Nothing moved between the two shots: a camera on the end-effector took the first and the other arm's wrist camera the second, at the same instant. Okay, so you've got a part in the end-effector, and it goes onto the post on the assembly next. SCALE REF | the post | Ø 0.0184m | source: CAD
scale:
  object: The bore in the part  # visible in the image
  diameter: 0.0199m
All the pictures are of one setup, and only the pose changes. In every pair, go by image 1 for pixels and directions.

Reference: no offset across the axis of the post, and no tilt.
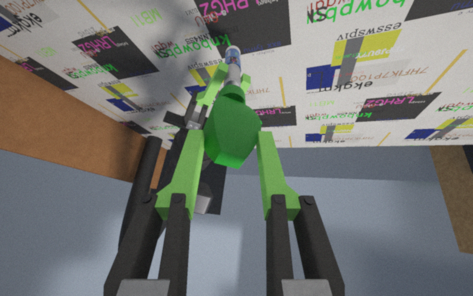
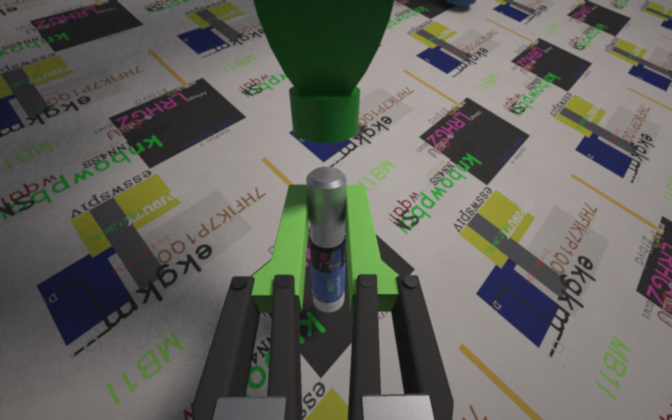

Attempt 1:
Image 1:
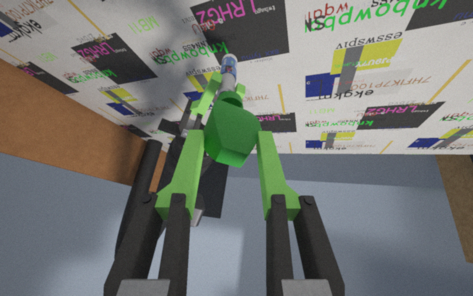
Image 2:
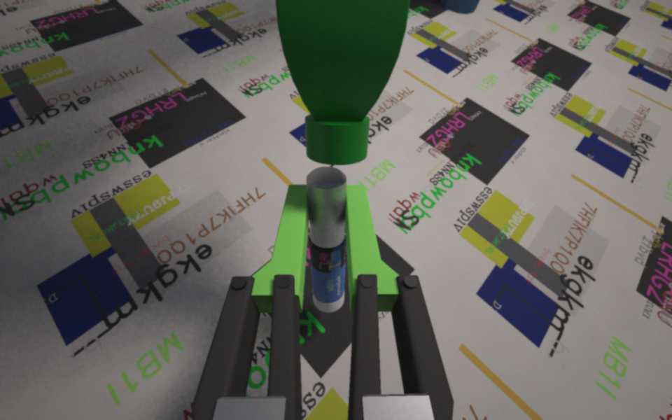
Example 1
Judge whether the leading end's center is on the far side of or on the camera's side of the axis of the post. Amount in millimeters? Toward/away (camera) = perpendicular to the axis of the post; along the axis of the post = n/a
1 mm to the far side
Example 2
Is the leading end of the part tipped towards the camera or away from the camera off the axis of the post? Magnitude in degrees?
6 degrees away
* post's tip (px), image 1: (225, 97)
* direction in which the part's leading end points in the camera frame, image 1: [-0.05, -0.64, 0.77]

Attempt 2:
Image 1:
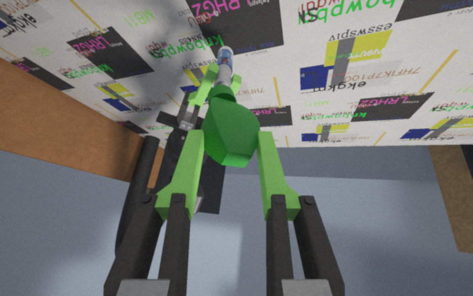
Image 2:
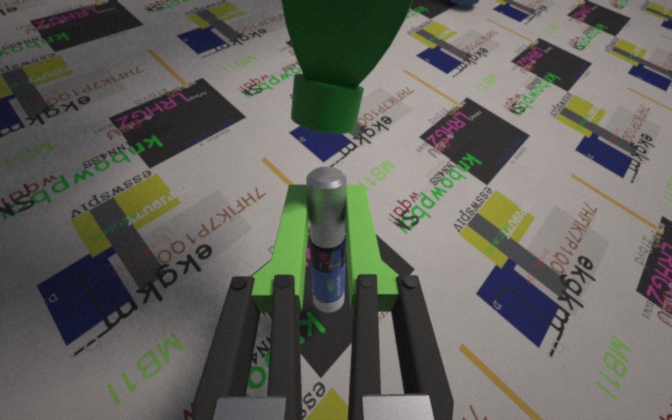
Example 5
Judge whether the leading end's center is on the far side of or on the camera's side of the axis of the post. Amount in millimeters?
2 mm to the camera's side
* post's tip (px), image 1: (222, 87)
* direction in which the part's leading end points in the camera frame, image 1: [-0.19, -0.71, 0.68]

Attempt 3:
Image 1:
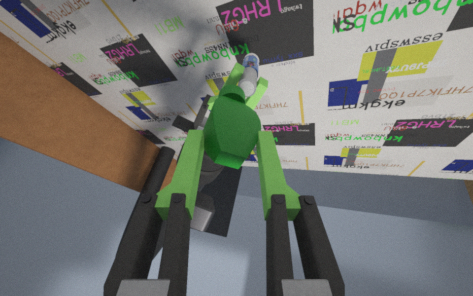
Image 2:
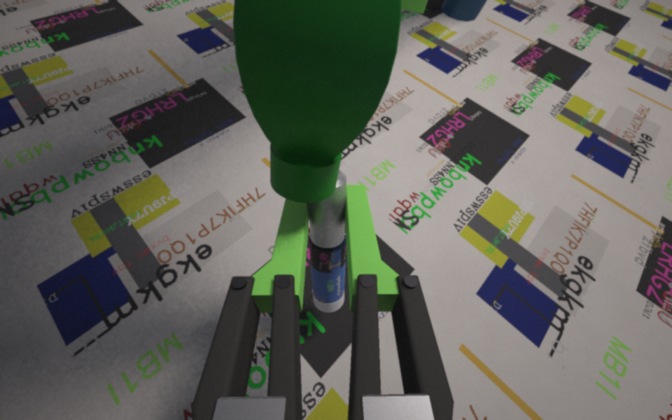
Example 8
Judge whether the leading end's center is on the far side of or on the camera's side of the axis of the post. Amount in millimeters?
10 mm to the far side
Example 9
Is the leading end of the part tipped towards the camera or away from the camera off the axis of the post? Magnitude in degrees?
5 degrees towards
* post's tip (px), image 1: (246, 88)
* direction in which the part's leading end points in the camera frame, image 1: [0.00, -0.72, 0.69]
